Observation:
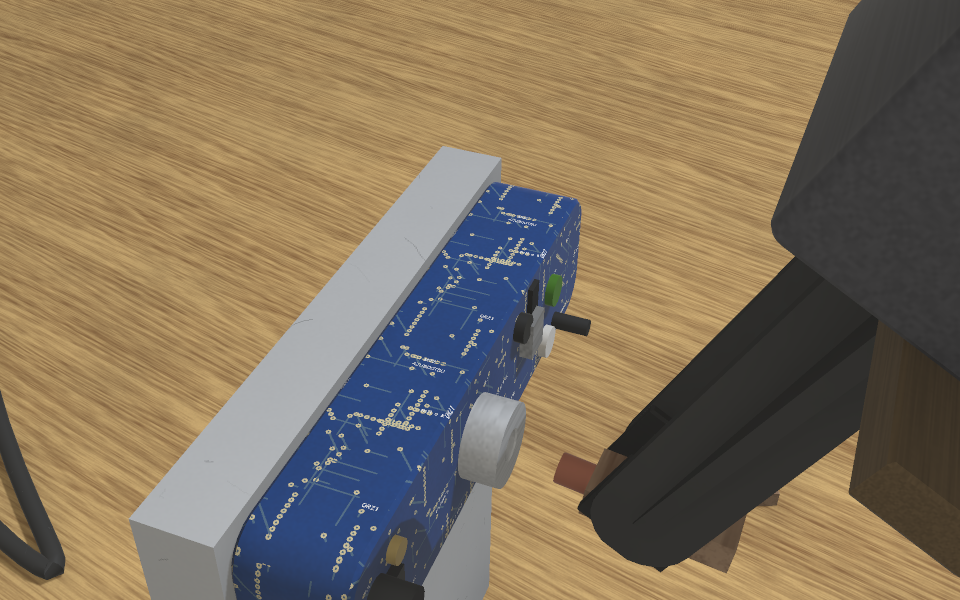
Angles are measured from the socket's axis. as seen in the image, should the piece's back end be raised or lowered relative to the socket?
it should be raised.
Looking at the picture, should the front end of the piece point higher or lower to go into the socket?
lower
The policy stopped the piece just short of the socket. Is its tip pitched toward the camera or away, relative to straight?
Its tip is pitched toward the camera.
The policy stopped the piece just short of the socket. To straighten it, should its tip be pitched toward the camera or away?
Its tip should be pitched away from the camera.
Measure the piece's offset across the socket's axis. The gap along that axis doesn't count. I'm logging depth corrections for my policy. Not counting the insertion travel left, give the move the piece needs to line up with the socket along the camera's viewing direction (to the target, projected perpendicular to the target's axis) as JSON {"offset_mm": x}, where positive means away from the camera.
{"offset_mm": 1.7}
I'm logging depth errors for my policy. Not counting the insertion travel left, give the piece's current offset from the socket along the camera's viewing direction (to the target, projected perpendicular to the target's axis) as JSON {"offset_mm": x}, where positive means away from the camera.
{"offset_mm": -1.7}
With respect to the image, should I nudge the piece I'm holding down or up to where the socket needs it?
up
